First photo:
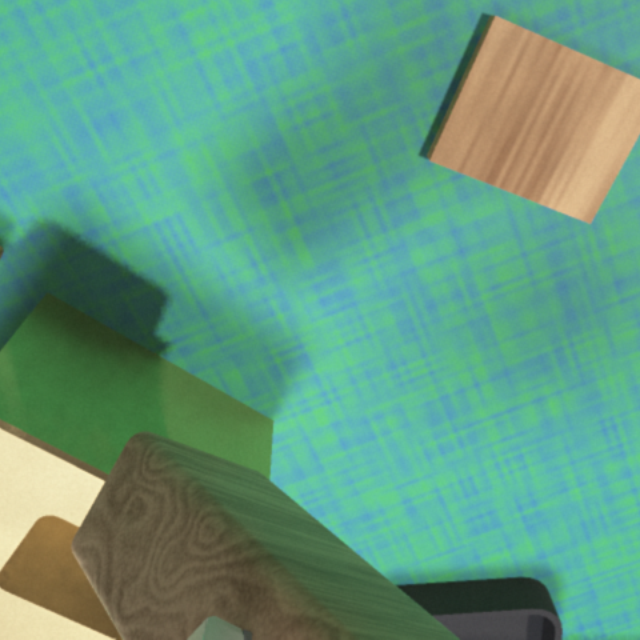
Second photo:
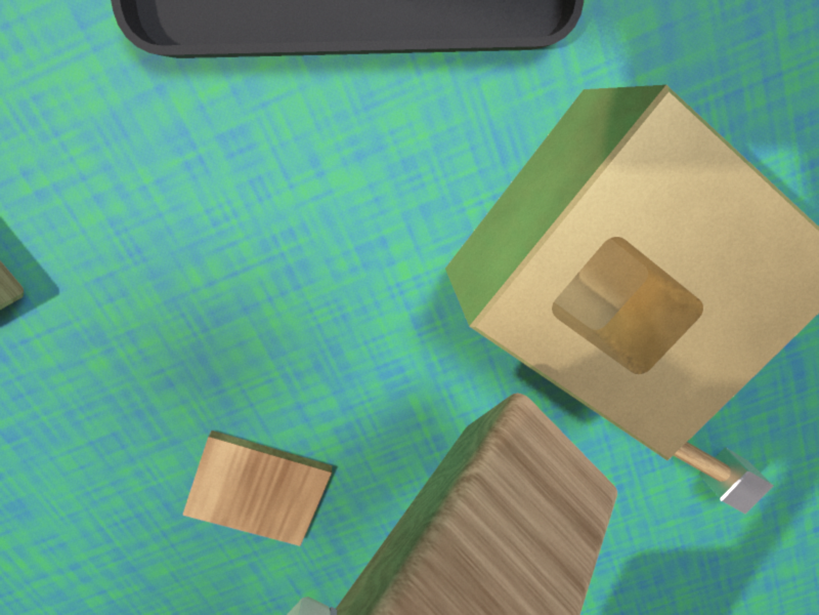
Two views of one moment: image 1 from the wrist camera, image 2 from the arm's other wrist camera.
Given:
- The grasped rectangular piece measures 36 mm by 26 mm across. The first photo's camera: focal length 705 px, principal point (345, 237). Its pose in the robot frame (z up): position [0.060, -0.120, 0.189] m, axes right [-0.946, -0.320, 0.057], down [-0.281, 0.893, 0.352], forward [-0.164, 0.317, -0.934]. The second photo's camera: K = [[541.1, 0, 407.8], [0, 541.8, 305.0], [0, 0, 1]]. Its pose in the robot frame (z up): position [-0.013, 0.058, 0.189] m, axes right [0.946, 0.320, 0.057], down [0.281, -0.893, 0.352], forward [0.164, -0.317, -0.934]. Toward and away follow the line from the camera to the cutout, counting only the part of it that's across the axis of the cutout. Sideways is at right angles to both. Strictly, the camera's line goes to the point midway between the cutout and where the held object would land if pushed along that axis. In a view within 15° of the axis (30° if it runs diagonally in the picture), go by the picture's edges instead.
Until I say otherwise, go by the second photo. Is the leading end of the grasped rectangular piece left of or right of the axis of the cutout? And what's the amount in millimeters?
Left, 43 mm
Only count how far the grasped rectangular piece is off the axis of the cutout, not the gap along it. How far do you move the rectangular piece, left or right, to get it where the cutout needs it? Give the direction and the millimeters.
43 mm right
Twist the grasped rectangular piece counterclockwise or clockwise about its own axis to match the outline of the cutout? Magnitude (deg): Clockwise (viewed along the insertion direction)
Counterclockwise, 2.1°
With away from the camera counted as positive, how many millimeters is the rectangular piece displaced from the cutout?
12 mm
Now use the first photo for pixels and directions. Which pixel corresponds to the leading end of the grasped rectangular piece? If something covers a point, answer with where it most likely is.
(174, 508)
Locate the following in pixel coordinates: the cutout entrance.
(86, 580)
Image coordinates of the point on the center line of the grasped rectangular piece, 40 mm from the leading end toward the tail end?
(275, 623)
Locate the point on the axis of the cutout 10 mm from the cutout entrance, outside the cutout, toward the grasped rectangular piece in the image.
(74, 615)
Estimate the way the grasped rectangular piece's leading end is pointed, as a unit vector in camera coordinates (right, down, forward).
[-0.60, -0.16, 0.78]
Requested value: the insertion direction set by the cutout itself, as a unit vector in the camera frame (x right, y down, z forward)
[-0.06, -0.35, 0.93]
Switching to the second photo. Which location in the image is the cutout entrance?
(628, 308)
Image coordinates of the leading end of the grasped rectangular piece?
(537, 458)
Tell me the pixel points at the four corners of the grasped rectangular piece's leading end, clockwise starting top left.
(467, 430), (521, 391), (617, 490), (552, 518)
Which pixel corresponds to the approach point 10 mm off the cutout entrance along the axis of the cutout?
(645, 322)
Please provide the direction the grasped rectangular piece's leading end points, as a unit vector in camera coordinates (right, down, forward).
[0.51, -0.42, 0.75]
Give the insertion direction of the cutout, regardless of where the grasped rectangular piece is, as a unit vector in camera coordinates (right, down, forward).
[-0.06, -0.35, 0.93]
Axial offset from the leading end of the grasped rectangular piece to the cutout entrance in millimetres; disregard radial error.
17 mm
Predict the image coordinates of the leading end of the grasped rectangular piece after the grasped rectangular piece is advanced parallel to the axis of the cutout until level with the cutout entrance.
(521, 423)
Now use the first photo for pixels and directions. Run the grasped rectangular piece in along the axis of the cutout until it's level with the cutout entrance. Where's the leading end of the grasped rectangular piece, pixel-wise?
(186, 456)
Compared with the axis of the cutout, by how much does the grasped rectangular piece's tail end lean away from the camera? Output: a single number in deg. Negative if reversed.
-20.0
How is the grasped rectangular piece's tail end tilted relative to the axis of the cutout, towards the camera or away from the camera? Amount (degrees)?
Towards, 20.0°
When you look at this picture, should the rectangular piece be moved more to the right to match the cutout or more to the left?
left
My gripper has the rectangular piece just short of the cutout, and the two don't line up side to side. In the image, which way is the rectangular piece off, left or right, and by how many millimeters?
Right, 14 mm
